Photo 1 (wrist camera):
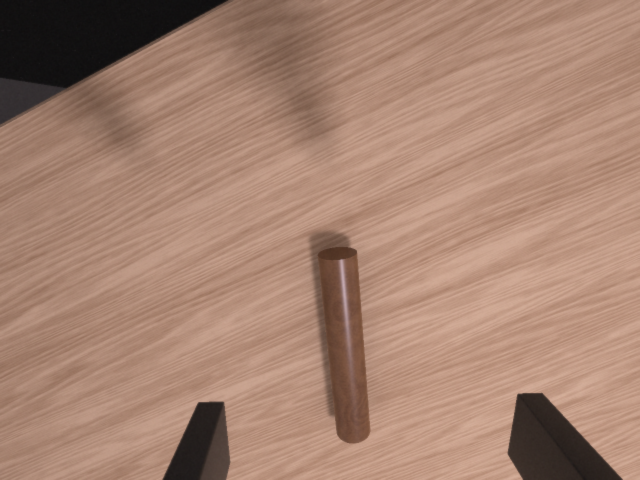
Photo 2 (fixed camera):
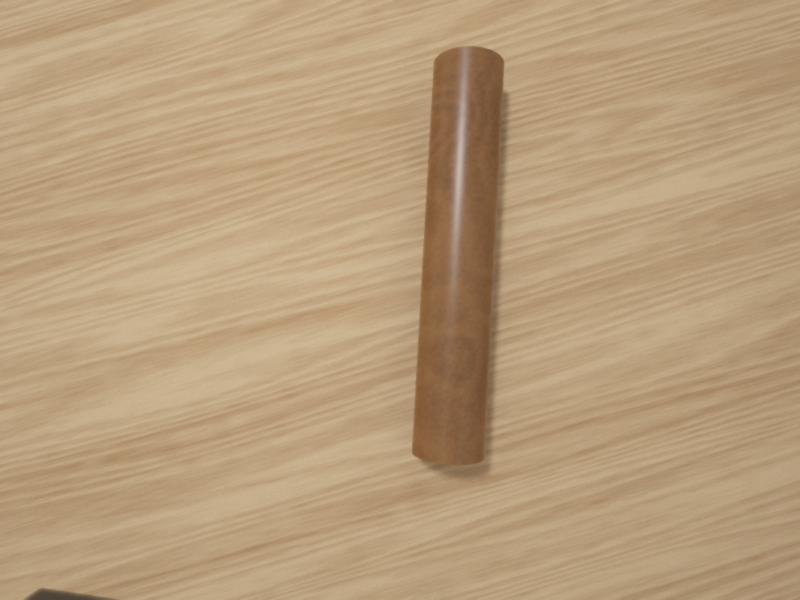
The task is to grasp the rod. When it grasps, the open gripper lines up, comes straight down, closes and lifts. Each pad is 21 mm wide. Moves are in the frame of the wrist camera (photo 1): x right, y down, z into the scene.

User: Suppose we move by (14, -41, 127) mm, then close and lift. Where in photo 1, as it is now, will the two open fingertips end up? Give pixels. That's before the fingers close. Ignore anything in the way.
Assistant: (301, 259) and (430, 257)

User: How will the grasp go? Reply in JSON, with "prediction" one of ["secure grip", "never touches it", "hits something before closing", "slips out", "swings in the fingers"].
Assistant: {"prediction": "secure grip"}

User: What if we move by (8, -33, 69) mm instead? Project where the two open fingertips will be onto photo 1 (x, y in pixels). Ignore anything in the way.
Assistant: (281, 284) and (453, 281)

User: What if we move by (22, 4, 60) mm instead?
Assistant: (311, 371) and (491, 367)

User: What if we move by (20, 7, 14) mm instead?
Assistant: (302, 431) and (552, 424)

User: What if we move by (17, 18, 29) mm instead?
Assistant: (294, 443) and (517, 436)

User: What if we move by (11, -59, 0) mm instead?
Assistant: (266, 219) and (550, 214)

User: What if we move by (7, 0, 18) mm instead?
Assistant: (262, 405) and (506, 398)
